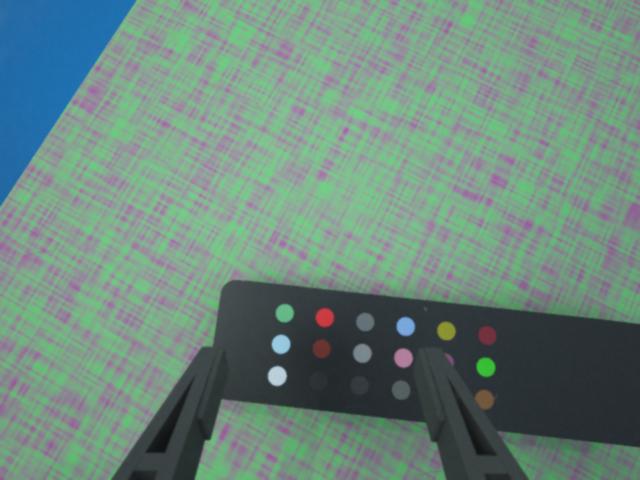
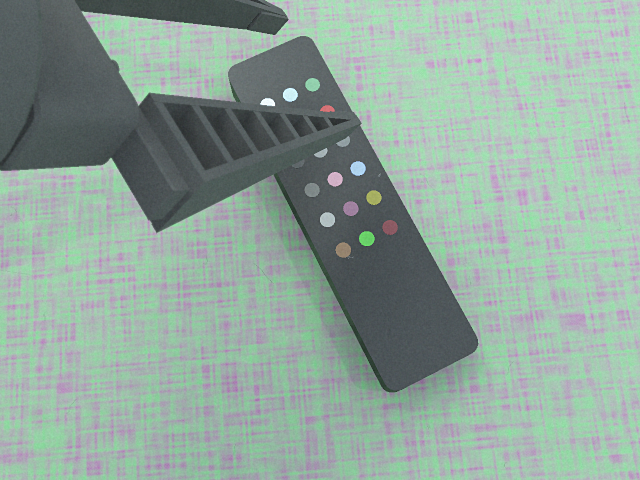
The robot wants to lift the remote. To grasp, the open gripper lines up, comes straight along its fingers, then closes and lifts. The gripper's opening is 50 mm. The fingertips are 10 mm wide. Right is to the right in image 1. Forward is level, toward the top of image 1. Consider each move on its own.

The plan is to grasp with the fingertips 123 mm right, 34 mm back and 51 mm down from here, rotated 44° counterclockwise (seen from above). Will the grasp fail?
Yes.

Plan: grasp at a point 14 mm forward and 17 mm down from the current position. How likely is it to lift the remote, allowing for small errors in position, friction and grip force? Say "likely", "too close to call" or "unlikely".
unlikely

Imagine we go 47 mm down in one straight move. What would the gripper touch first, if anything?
The remote

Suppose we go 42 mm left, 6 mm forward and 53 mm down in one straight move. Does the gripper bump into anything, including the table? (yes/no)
yes
